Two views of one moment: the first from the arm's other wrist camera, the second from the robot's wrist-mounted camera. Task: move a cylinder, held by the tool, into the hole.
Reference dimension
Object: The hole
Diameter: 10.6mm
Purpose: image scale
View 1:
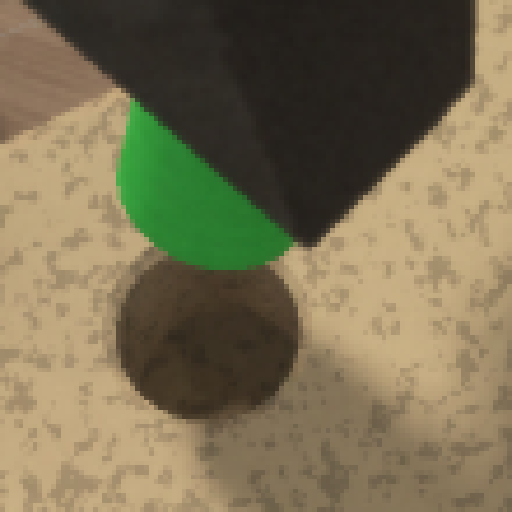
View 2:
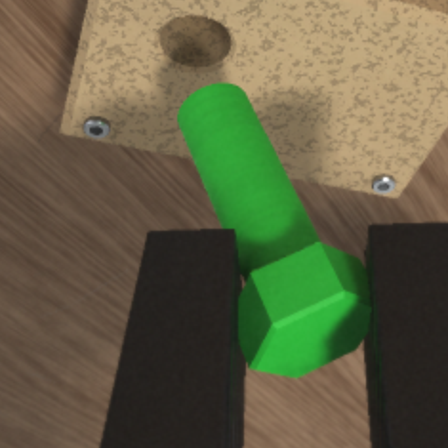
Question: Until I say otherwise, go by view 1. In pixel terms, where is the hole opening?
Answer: (207, 329)

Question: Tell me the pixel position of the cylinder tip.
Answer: (214, 194)

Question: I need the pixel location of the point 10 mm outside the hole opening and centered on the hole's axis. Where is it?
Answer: (188, 271)

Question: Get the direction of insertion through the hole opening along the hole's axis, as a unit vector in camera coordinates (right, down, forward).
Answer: [-0.02, 0.23, 0.97]

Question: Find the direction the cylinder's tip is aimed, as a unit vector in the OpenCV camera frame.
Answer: [-0.26, 0.47, 0.84]

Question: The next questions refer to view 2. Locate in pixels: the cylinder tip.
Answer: (211, 107)

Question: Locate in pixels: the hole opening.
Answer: (195, 45)

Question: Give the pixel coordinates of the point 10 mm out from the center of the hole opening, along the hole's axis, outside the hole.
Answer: (190, 94)

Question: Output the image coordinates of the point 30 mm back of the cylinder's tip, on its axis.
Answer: (293, 283)

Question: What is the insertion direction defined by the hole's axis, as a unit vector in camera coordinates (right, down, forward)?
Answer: [-0.05, -0.73, 0.68]

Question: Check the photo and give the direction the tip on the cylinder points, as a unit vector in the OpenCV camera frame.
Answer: [-0.41, -0.67, 0.62]

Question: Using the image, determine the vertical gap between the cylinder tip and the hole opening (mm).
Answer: 13.5 mm

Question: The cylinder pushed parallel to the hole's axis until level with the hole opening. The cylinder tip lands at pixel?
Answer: (216, 40)

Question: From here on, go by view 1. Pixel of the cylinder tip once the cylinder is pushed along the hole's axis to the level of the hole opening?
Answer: (236, 280)

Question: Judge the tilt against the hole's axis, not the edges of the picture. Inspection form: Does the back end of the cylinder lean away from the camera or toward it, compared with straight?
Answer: The back end leans 11° away from the camera.

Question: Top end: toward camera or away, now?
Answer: away

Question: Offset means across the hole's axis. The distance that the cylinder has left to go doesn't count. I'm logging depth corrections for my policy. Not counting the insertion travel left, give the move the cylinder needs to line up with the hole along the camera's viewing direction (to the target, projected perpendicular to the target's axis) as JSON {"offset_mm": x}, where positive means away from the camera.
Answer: {"offset_mm": -2.4}
